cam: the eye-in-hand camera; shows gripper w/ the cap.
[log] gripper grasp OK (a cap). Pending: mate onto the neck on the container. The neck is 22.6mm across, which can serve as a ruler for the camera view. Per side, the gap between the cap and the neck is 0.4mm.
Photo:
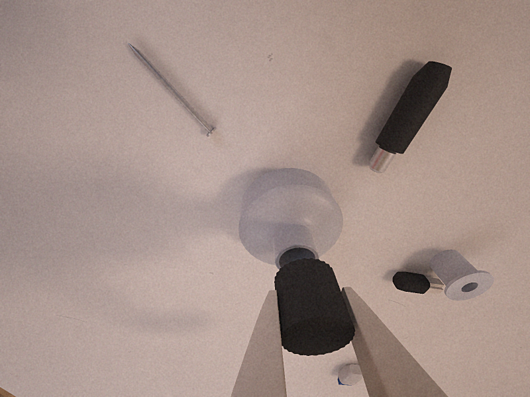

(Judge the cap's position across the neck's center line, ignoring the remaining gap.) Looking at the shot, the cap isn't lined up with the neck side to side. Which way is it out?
Right

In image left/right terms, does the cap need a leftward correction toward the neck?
Yes

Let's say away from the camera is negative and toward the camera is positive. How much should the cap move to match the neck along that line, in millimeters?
+1.4 mm

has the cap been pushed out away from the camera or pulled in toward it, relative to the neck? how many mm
pushed out away from the camera, 1.4 mm
